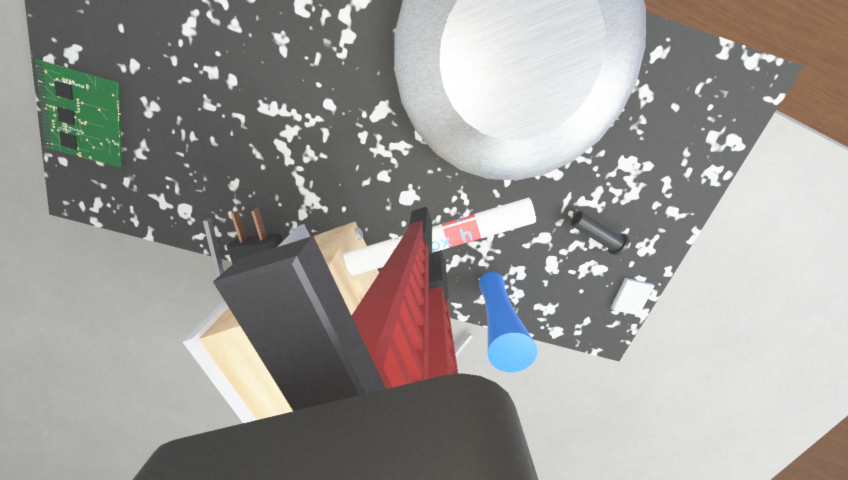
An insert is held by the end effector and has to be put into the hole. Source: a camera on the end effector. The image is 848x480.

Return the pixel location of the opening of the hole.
[359, 290]

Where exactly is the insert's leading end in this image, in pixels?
[347, 264]

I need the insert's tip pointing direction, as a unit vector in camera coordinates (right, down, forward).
[-0.95, 0.28, 0.14]

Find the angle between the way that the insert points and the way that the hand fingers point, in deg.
90

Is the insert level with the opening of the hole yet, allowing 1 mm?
yes

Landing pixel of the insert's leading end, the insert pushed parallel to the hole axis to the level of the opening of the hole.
[347, 264]

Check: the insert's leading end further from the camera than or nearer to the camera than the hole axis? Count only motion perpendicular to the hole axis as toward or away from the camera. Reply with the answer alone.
nearer

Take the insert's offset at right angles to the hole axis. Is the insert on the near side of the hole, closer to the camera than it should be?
Yes

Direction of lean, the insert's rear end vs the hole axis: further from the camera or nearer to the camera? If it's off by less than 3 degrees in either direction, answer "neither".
neither

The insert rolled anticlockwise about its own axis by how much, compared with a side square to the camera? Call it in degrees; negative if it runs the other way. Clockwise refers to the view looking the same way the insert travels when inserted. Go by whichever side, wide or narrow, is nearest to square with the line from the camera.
21

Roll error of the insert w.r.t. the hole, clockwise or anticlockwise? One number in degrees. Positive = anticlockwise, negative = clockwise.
0

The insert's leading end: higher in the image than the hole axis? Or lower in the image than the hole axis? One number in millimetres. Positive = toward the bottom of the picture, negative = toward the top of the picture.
-13.1

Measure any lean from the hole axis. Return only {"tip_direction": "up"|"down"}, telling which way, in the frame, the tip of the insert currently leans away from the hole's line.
{"tip_direction": "up"}

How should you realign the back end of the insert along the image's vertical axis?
Tilt it up

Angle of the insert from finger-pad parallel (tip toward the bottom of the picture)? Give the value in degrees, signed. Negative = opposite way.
0

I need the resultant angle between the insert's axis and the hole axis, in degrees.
2
